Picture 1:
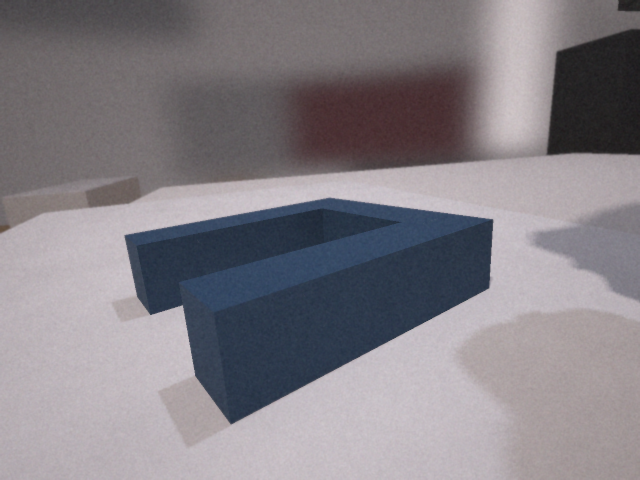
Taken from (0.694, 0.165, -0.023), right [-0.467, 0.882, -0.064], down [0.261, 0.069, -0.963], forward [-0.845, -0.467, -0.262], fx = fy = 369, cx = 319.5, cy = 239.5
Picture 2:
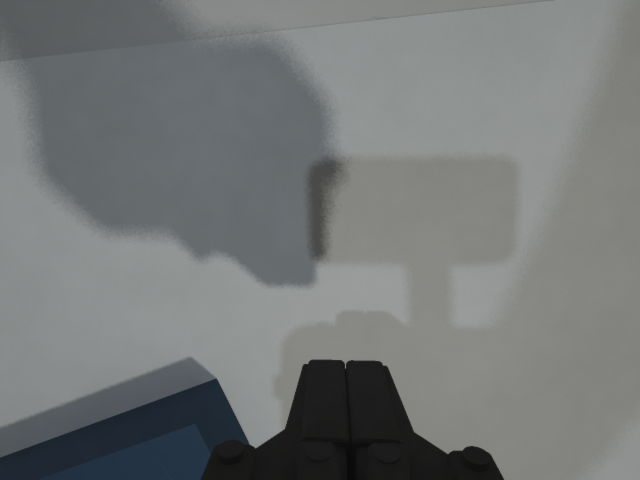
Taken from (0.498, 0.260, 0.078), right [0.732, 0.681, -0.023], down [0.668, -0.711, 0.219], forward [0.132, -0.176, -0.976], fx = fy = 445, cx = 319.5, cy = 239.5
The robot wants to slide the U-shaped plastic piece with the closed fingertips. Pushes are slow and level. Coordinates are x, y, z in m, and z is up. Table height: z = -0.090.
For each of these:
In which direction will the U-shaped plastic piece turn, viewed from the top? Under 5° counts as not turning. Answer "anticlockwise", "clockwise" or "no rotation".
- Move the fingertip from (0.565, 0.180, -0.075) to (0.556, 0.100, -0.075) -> no rotation
